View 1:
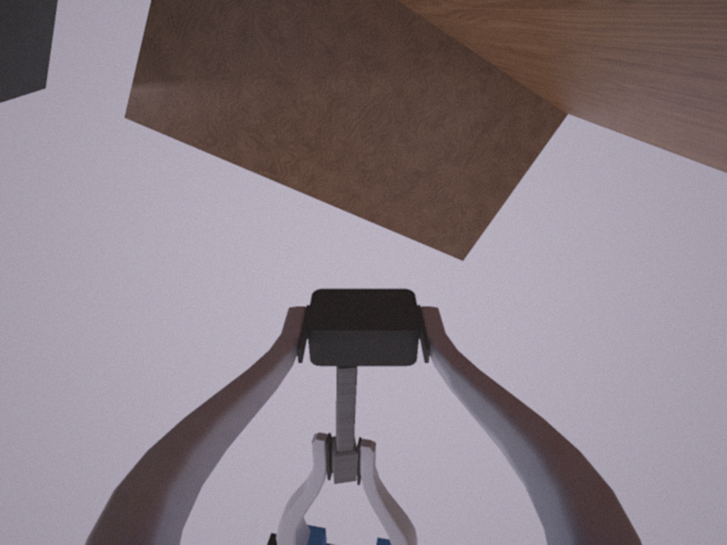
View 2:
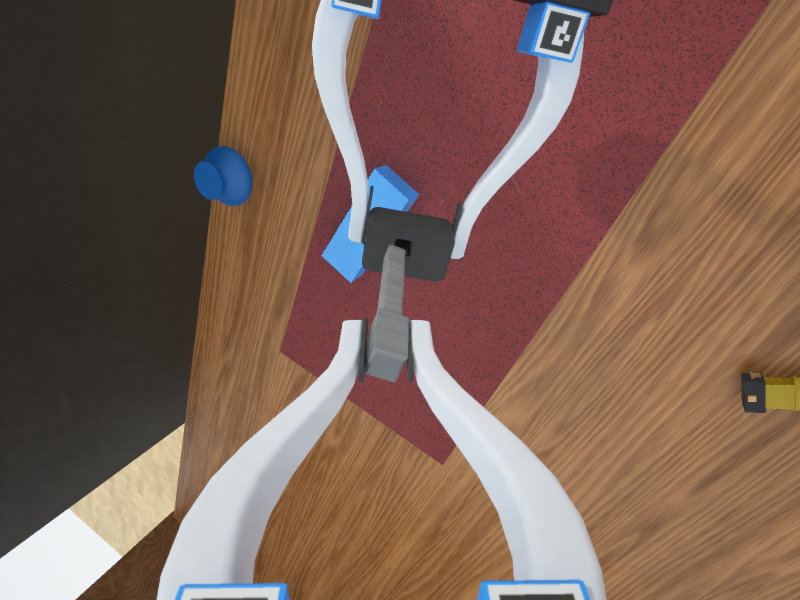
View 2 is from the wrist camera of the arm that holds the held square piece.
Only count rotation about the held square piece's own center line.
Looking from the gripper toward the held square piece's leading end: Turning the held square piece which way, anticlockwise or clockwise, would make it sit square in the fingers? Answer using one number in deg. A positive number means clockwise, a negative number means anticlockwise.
-20

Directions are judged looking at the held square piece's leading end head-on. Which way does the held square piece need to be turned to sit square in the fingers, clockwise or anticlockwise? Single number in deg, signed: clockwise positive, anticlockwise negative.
20

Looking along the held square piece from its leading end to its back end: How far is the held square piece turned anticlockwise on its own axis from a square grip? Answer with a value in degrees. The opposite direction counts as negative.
20
